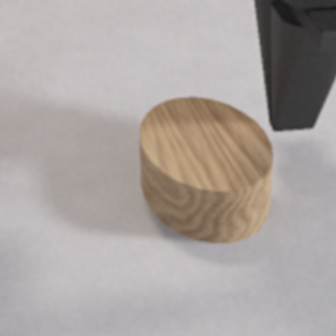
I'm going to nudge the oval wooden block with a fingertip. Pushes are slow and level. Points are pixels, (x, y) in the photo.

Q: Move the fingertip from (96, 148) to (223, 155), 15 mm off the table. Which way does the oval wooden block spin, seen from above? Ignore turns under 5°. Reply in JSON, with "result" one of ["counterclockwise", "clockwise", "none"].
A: {"result": "none"}

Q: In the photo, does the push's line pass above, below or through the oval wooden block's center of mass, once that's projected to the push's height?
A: Through it

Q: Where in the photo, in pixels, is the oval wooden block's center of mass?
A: (204, 164)

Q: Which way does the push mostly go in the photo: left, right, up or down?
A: right
